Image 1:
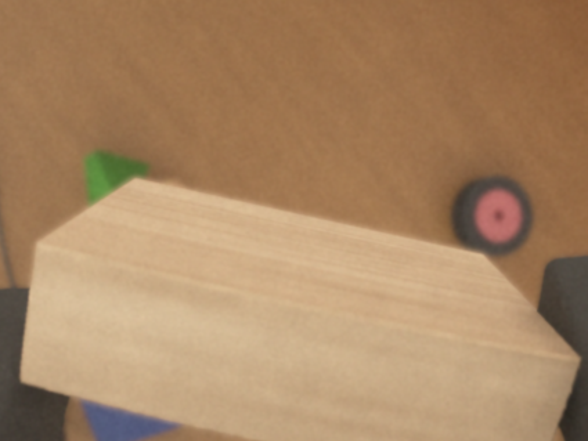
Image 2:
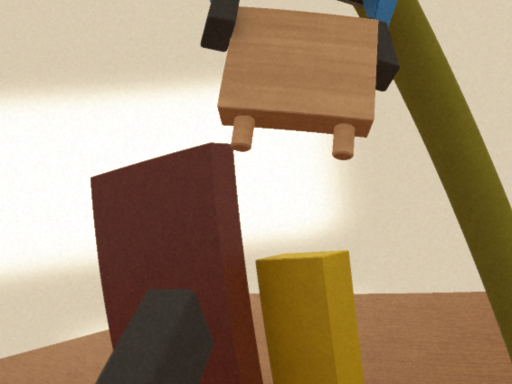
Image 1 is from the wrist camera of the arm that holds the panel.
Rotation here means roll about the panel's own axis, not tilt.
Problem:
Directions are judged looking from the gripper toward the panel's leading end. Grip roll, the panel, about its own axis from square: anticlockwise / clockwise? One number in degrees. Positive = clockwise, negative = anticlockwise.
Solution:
+16
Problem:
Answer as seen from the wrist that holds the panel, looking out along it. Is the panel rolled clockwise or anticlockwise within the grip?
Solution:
Clockwise
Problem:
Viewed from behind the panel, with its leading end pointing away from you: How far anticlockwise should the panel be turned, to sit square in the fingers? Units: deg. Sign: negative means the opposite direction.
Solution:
+16
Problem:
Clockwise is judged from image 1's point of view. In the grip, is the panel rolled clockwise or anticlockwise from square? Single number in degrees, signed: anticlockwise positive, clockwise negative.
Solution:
-16
